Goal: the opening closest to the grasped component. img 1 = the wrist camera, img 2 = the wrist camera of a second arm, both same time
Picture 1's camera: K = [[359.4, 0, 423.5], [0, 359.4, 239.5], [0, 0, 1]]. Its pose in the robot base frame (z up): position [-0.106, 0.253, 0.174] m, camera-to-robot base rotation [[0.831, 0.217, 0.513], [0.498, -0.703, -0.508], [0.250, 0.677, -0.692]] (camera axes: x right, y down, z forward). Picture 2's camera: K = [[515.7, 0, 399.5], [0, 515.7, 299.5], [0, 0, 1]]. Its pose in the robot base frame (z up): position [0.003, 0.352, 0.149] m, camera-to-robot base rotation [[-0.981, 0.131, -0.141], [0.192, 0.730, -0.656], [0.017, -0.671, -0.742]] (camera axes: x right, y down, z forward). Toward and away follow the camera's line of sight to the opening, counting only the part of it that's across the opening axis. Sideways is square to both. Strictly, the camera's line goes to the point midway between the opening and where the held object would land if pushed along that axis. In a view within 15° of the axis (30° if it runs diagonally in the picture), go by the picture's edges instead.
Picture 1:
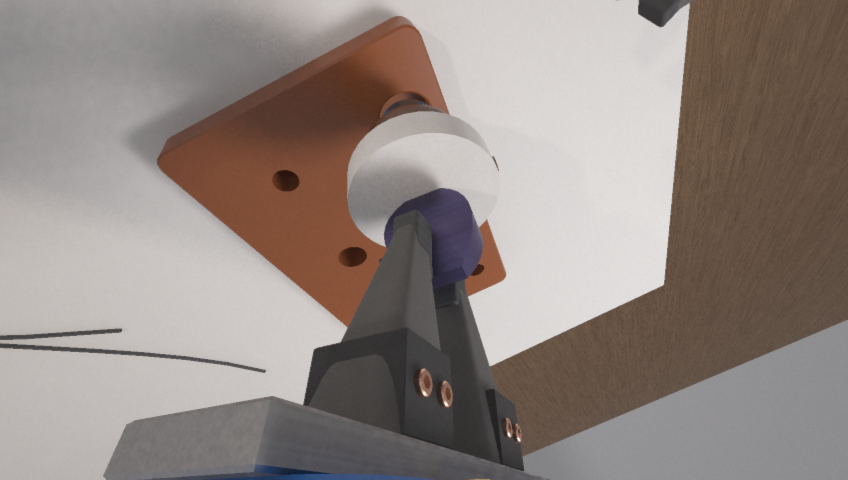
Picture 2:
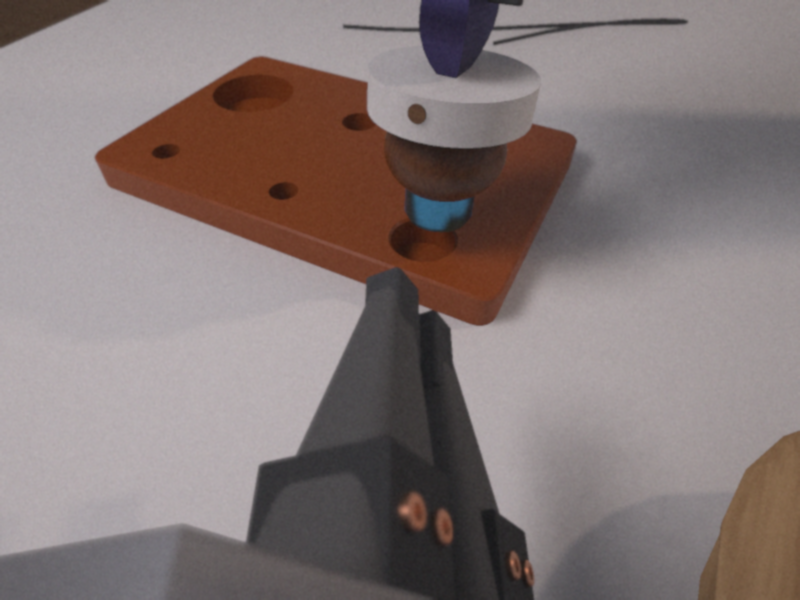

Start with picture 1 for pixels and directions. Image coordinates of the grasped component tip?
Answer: (407, 123)
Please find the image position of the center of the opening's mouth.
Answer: (406, 119)
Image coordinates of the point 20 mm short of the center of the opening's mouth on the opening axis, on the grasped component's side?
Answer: (416, 140)
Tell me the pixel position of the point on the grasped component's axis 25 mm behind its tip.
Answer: (415, 156)
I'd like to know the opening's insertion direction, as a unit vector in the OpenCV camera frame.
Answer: [-0.25, -0.68, 0.69]
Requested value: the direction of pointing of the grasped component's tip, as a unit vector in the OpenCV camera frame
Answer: [-0.15, -0.73, 0.66]
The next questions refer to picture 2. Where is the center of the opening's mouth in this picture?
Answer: (423, 237)
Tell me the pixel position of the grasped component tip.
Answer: (437, 215)
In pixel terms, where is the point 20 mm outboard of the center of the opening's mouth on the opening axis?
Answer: (425, 196)
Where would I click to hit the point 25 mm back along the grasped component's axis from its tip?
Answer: (444, 152)
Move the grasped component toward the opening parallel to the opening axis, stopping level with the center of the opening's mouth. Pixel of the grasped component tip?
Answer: (435, 241)
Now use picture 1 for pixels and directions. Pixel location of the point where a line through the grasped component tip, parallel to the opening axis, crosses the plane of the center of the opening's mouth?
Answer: (401, 111)
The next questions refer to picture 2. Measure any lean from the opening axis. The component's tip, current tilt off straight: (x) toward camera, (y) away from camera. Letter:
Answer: x
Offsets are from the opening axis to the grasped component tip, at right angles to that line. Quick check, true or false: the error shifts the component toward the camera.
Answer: True
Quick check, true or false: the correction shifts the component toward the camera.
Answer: False
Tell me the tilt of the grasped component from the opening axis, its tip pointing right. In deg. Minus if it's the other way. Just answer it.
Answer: -1
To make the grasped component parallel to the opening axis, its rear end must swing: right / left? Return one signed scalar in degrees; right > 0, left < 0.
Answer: -1
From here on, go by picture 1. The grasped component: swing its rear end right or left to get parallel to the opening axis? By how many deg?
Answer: 7° right
